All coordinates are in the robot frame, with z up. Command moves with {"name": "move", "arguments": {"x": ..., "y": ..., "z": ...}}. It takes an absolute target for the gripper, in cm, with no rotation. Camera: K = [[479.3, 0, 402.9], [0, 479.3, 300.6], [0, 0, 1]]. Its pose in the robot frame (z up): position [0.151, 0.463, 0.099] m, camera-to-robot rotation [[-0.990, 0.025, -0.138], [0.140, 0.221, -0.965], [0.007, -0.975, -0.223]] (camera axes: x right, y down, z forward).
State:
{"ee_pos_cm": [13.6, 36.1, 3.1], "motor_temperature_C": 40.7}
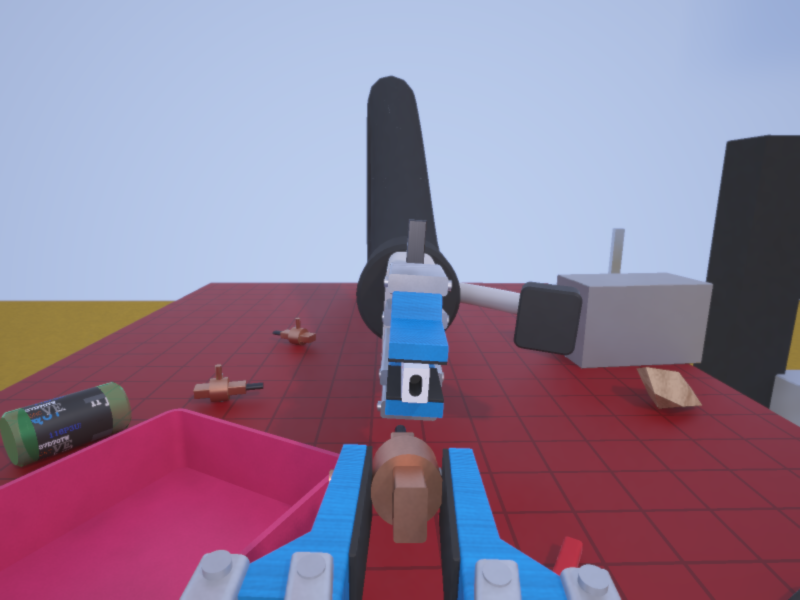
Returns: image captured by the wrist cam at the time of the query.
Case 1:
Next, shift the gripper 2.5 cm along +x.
{"name": "move", "arguments": {"x": 16.1, "y": 36.1, "z": 3.1}}
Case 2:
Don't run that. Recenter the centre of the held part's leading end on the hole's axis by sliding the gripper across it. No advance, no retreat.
{"name": "move", "arguments": {"x": 13.1, "y": 36.1, "z": 4.0}}
